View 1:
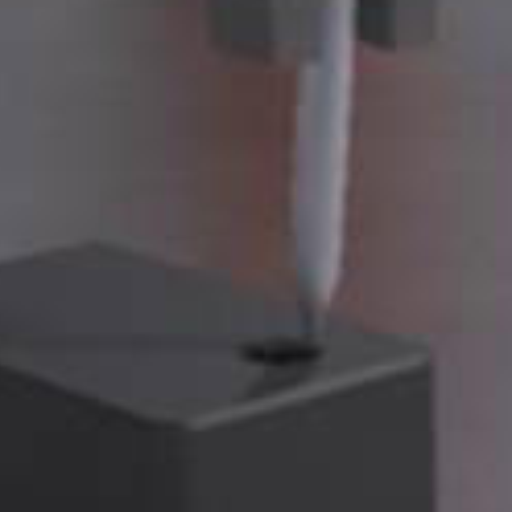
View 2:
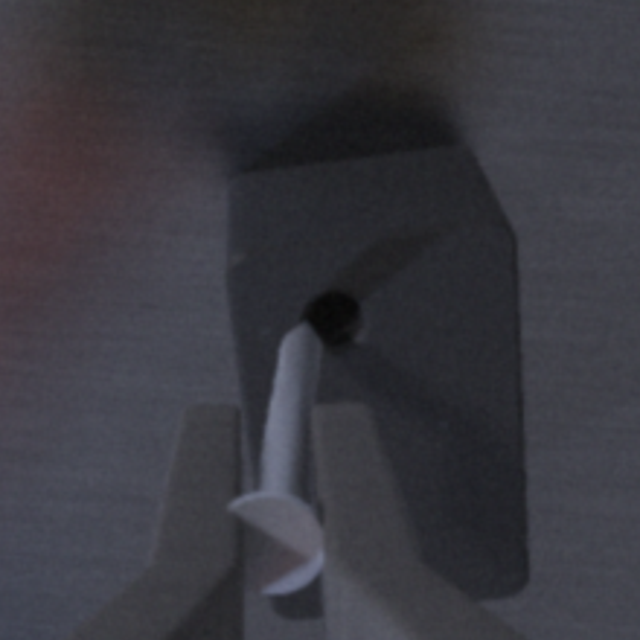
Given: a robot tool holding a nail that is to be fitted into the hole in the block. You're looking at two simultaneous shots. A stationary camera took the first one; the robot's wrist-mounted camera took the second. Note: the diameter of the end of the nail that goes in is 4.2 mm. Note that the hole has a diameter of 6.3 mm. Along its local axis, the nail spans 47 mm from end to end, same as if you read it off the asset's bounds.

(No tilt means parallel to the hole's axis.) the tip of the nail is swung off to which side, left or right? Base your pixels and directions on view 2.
right
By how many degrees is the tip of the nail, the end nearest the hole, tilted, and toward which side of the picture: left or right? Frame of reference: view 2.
6° to the right
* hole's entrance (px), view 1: (279, 351)
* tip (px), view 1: (309, 342)
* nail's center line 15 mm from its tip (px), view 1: (319, 177)
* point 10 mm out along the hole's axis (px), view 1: (275, 242)
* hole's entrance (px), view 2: (335, 322)
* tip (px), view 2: (305, 324)
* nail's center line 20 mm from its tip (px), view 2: (292, 404)
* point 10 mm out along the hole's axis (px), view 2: (341, 359)
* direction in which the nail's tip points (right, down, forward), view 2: [0.12, -0.48, 0.87]
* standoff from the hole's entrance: 0 mm
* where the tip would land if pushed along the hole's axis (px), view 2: (305, 323)
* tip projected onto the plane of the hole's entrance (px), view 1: (310, 344)
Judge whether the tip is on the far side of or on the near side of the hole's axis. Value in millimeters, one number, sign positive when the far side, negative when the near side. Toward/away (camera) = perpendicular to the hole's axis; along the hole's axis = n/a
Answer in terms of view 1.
2
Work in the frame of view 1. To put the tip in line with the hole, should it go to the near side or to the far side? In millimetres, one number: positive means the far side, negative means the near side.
-2
